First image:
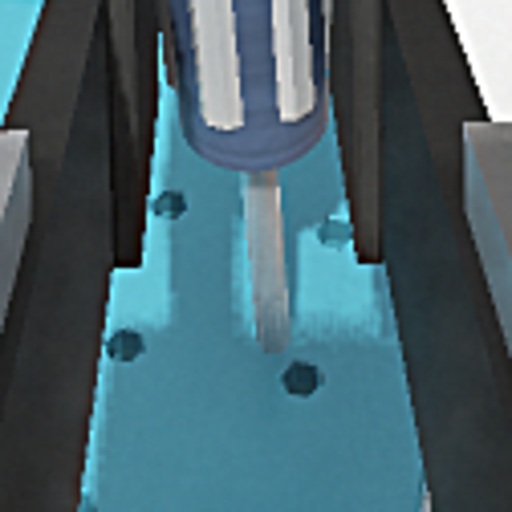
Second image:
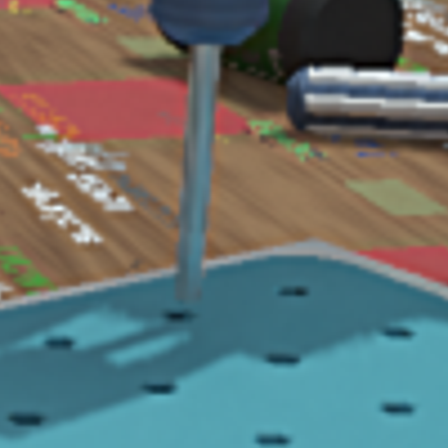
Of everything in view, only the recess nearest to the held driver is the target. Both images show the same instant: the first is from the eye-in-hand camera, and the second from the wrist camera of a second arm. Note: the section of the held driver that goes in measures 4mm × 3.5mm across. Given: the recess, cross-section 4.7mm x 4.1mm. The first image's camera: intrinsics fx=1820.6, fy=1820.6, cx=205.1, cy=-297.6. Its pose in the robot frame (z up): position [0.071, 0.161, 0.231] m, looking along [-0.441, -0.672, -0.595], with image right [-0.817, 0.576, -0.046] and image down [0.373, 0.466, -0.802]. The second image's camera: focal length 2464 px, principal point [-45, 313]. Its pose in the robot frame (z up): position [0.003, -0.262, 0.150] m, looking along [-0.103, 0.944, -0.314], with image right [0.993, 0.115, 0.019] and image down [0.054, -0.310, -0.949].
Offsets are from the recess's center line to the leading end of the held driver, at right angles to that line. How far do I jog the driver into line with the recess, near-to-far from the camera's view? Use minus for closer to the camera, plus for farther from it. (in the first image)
-2 mm
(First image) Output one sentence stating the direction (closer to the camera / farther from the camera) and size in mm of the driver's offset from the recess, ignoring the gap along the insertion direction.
The driver is 2 mm farther from the camera.
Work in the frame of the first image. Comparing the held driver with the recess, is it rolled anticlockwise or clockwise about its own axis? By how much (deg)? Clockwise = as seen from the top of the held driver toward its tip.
Unclear from this view: somewhere between 0 degrees and 31 degrees anticlockwise. A closer look or another angle would help.
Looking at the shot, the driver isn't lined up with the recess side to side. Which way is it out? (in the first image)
Left
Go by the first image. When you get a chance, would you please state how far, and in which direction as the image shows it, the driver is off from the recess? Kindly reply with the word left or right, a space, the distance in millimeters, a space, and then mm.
left 3 mm
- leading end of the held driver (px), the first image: [274, 341]
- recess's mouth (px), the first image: [302, 377]
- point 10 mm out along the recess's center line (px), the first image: [301, 325]
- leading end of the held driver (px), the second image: [187, 299]
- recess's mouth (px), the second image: [178, 315]
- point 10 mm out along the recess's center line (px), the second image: [182, 245]
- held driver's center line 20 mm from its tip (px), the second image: [197, 157]
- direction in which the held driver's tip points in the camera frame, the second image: [-0.04, 0.94, 0.34]
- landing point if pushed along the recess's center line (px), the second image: [186, 323]
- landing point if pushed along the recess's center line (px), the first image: [274, 359]
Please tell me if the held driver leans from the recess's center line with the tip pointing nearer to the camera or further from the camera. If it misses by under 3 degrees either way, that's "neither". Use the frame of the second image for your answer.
neither
